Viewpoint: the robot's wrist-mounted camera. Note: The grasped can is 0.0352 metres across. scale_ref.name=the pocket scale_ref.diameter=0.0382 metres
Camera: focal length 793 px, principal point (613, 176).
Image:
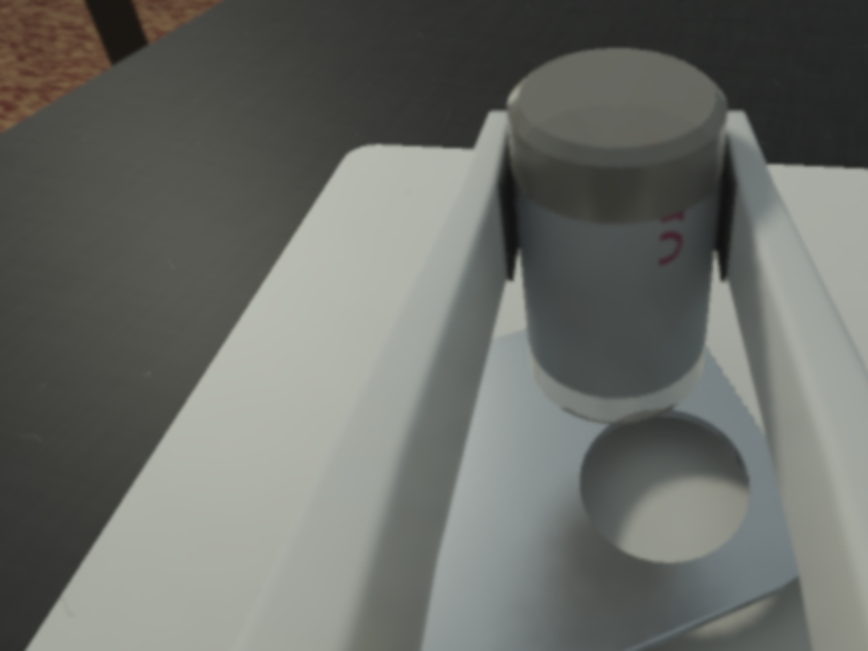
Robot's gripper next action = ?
Move the grasped can 10.9 mm to the right and 4.6 mm toward the viewer. Then push it straight in.
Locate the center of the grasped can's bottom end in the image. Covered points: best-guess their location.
(616, 358)
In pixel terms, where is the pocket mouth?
(664, 479)
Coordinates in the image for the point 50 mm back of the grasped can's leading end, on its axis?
(617, 156)
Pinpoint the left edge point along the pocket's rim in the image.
(579, 475)
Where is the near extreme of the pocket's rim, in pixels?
(664, 562)
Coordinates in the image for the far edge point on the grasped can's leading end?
(620, 303)
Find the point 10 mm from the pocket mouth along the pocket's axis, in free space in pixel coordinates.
(665, 452)
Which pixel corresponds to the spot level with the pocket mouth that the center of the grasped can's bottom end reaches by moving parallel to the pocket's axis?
(616, 459)
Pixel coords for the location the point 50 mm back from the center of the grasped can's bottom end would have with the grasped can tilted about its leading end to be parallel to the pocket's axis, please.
(616, 156)
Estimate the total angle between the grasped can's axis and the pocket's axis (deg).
0°
